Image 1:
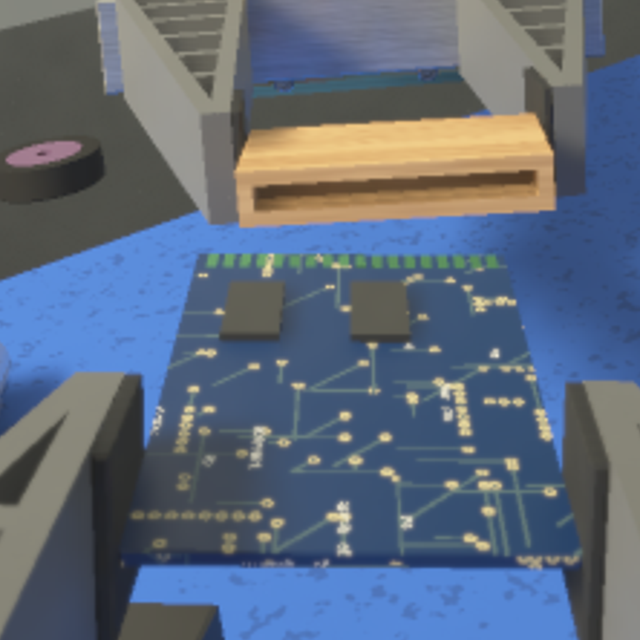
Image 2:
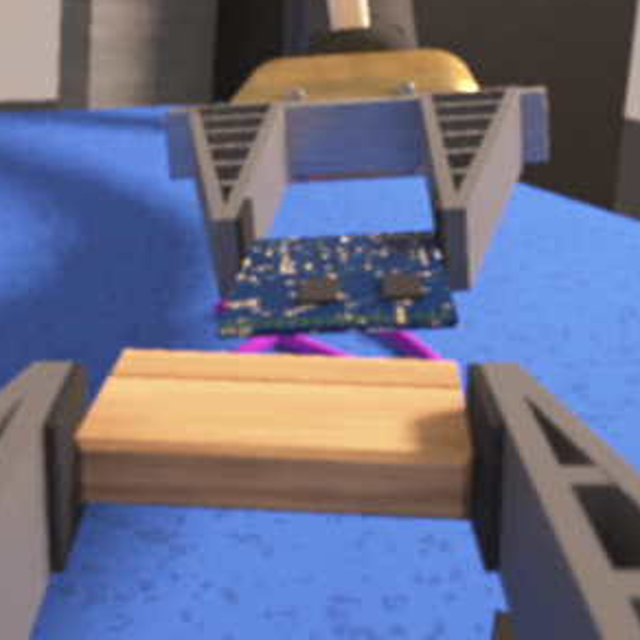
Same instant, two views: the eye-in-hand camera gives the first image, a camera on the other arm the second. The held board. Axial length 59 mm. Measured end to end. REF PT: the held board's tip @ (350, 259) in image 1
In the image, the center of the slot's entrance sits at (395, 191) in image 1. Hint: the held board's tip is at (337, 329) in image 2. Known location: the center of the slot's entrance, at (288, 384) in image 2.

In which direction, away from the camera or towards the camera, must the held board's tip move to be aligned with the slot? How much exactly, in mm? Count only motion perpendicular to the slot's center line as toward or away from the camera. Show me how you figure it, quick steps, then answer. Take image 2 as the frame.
Image 2: leading end at (337, 329), slot at (288, 384)
Image 1: leading end at (350, 259), slot at (395, 191)
Let g be the gap along the axis, d the offset away from image 2's camera, and s the offset to the right in image 2
s ≈ 5.9 mm
In image 2 it looks 9.5 mm out along the axis: 0.45 g - 0.89 d + 0.04 s = 9.5
In image 1 it looks 8.3 mm out along the axis: 0.3 g + 0.94 d + 0.15 s = 8.3
Solving: g = 22.2 mm, d = 0.8 mm
=> towards, 0.8 mm
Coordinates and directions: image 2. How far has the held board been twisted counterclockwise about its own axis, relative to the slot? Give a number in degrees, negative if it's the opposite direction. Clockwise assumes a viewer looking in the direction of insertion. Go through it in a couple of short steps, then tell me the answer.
Across its leading end, its midline runs from (217, 335) to (459, 323)
Matched to the slot, that would run from (217, 326) to (459, 332)
So it's rolled about 4° clockwise
=> -4
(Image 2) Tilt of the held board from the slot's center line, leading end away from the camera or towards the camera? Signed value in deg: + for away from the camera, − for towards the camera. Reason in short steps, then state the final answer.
Leading end at (337, 329)
50 mm back along its center line: (341, 248)
If it were straight, that would be at (346, 230)
The difference has a component of 18.4 px away from the camera
At about 4.7 px/mm, that's 18.4 / 4.7 = 3.9 mm
Its rear end leans asin(3.9 / 50) = 4° that way, so its leading end points towards the camera
=> -4
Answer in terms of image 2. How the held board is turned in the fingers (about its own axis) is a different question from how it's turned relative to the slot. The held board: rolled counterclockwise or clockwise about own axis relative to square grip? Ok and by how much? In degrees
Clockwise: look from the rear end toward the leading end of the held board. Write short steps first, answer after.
Across its leading end, its midline runs from (217, 335) to (459, 323)
Square in the fingers, that would run from (217, 334) to (459, 323)
So it's rolled about 0°
=> 0°
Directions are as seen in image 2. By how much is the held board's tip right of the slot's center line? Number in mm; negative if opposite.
5.9
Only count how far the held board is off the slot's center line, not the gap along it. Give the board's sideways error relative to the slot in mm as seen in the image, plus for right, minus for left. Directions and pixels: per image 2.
+5.9 mm
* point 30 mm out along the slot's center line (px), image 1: (397, 266)
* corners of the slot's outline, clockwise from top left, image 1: (251, 186), (537, 169), (538, 196), (254, 212)
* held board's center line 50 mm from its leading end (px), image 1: (350, 498)
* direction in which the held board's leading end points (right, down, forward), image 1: [0.00, -0.26, 0.97]
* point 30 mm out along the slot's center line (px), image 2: (304, 300)
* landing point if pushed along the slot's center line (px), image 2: (331, 396)
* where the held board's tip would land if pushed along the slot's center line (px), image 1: (354, 204)
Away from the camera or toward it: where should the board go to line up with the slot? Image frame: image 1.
Toward it
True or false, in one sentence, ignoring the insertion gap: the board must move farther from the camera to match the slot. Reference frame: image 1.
False, it must not move farther from the camera.
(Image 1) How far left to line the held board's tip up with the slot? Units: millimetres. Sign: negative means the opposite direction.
-5.6
